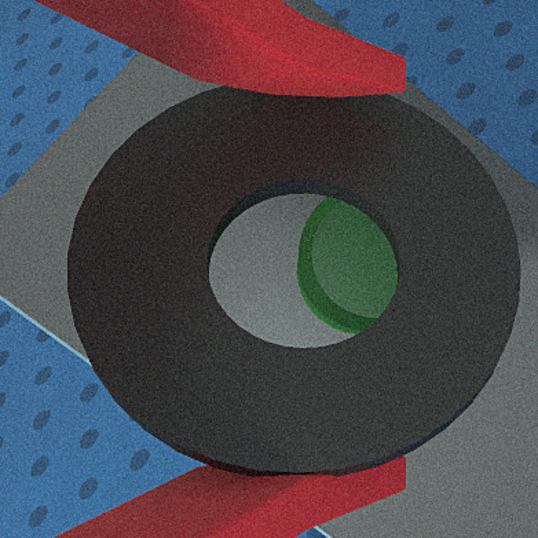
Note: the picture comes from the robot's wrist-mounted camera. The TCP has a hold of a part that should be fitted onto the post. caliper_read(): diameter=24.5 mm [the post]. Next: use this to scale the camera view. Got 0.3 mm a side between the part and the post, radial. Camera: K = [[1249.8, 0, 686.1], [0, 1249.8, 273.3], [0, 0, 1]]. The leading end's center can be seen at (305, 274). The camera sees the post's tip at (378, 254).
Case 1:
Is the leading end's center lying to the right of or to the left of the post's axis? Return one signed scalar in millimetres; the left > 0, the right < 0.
11

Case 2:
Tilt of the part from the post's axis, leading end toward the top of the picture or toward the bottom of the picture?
down

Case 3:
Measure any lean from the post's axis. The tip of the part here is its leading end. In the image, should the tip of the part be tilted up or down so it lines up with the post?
up

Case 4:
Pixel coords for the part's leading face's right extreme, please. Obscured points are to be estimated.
(515, 277)

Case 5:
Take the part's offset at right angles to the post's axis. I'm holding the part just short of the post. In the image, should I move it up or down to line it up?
up

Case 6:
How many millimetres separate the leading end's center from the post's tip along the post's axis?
Unclear when looking along the axis: roughly 18 to 40 mm. A look from the side would settle it.

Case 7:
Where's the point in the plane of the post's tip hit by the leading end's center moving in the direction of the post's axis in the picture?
(303, 283)

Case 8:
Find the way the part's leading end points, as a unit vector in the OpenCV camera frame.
[-0.28, 0.40, 0.87]

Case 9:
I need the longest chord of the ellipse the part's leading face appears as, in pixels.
442

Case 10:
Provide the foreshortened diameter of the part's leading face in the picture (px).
388
